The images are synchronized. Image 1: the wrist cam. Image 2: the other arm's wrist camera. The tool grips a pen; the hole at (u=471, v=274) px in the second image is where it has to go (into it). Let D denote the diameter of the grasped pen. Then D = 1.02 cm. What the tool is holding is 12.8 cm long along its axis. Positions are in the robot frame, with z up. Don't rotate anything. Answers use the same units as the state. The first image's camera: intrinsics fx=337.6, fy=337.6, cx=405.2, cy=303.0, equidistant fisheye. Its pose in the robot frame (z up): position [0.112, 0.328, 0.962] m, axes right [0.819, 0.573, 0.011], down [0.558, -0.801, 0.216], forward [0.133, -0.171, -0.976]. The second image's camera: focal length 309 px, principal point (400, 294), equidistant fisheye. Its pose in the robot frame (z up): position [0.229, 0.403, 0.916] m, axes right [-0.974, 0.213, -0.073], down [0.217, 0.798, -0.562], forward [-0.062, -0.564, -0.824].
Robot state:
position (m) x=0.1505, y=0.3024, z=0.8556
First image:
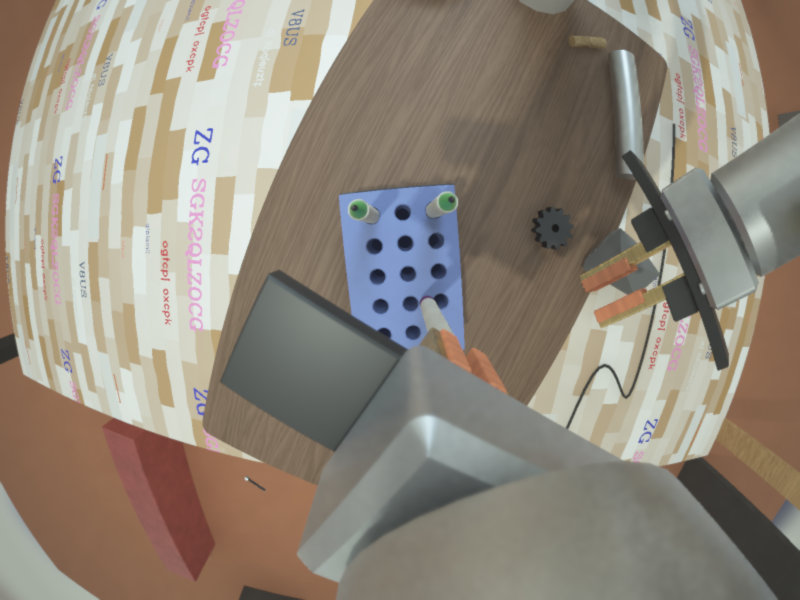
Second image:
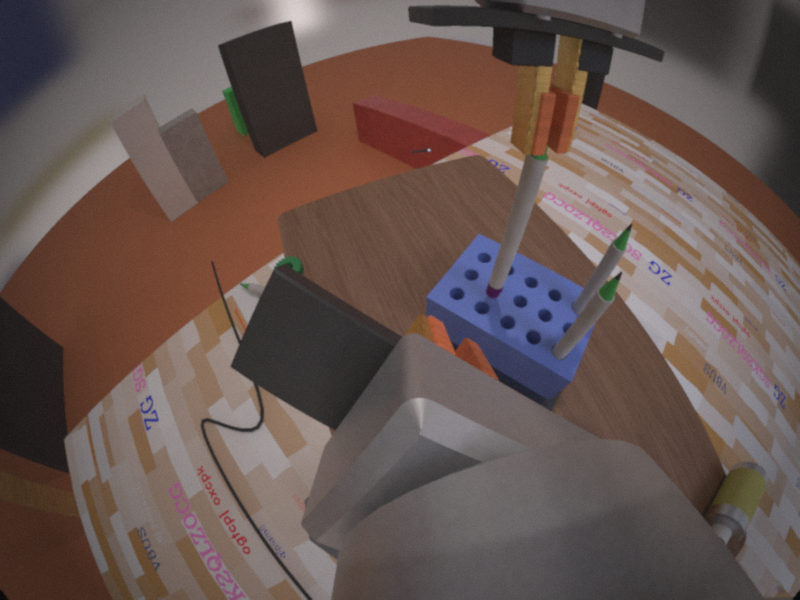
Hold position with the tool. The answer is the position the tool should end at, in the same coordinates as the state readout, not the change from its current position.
x=0.1505, y=0.3024, z=0.8556
